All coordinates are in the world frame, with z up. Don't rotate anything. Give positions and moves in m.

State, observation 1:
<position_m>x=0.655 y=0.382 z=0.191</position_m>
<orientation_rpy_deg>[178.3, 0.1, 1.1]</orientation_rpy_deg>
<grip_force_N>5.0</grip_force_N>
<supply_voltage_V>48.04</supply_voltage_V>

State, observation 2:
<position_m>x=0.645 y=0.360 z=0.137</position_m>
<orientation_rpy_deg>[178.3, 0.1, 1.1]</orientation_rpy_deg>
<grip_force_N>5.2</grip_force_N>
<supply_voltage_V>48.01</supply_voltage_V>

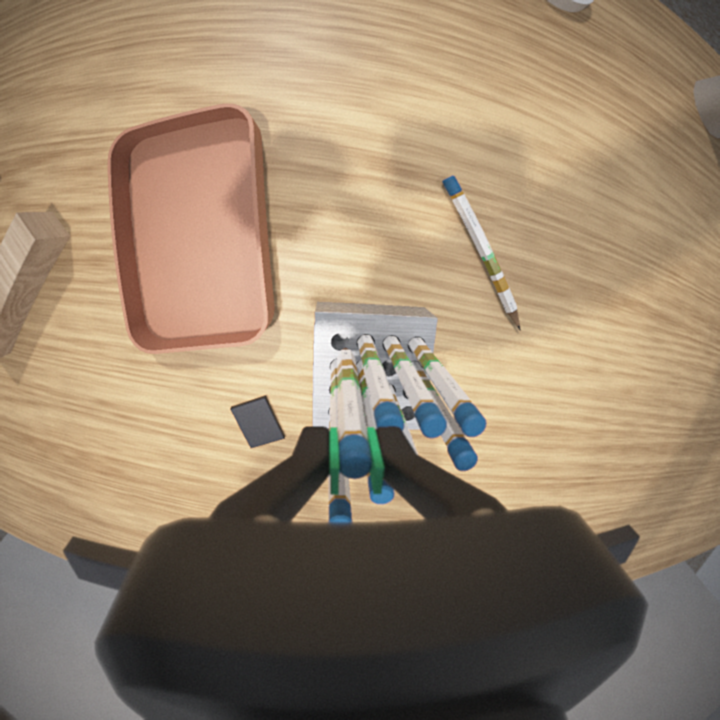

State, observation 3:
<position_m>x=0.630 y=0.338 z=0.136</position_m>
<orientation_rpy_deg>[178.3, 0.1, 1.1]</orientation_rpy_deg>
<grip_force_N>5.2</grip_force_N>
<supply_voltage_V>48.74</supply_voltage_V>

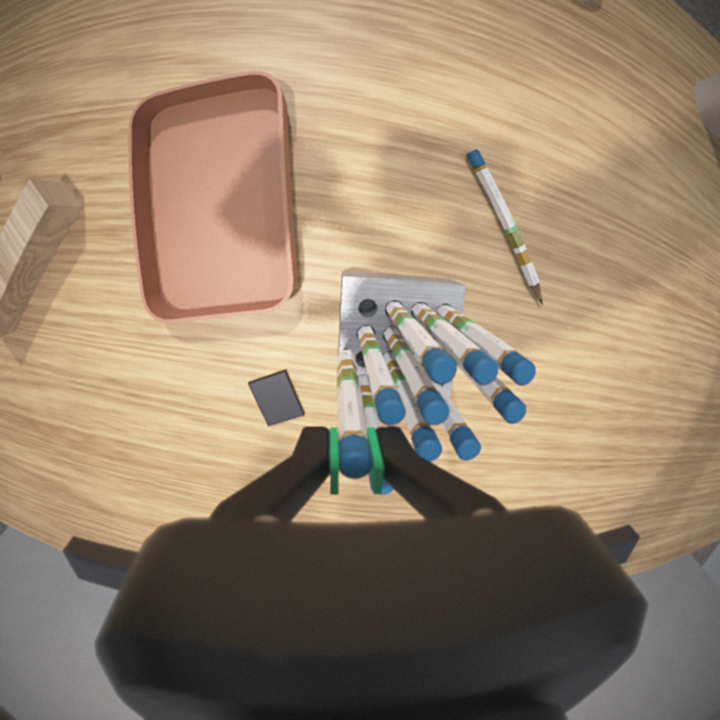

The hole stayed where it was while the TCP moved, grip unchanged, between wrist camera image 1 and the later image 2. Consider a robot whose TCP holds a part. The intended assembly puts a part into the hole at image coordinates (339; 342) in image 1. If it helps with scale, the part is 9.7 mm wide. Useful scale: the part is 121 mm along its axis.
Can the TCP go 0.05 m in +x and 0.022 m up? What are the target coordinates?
x=0.680 y=0.338 z=0.158
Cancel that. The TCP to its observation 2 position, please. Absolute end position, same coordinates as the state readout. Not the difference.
x=0.645 y=0.360 z=0.137
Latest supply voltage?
48.74 V
